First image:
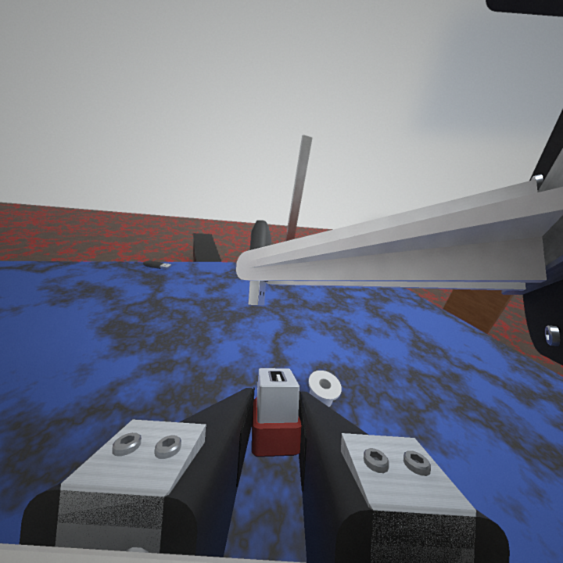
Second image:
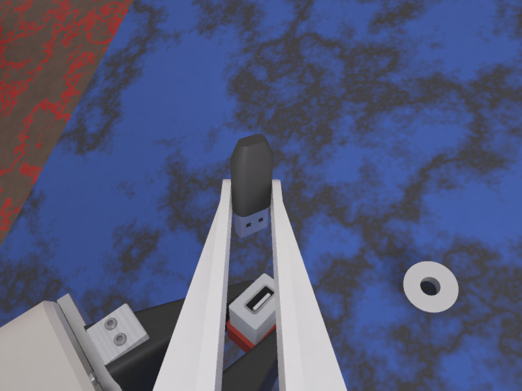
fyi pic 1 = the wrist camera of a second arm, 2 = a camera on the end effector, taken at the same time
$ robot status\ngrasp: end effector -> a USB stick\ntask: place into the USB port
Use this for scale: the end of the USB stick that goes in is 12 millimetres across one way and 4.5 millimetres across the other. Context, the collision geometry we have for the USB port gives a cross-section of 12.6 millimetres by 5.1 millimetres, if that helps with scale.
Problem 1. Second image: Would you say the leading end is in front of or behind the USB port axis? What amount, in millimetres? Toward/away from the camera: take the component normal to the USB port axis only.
11.7 mm behind
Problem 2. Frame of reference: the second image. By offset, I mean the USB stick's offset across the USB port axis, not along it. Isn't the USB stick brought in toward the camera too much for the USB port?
No
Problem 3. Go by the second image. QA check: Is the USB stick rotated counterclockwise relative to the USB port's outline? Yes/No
No
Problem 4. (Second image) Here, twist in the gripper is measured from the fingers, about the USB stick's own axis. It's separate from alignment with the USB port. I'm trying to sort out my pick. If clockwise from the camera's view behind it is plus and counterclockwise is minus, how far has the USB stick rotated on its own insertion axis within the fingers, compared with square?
-31°
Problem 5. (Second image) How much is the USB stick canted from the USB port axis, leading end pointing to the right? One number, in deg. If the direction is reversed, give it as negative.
0
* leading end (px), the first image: (256, 305)
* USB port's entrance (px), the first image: (277, 375)
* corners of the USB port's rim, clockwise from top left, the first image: (270, 371), (281, 371), (285, 381), (272, 381)
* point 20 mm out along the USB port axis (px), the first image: (279, 328)
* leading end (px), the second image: (251, 229)
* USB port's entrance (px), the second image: (260, 298)
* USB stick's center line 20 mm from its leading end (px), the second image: (251, 189)
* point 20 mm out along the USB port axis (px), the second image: (261, 269)
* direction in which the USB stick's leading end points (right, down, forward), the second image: [-0.02, 0.75, 0.66]
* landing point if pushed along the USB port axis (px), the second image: (251, 275)
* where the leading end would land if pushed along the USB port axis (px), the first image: (252, 371)
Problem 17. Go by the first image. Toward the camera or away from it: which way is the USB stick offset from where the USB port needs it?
Away
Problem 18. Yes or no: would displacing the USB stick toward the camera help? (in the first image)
Yes
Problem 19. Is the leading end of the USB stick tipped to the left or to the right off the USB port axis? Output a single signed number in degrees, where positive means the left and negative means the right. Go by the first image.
0
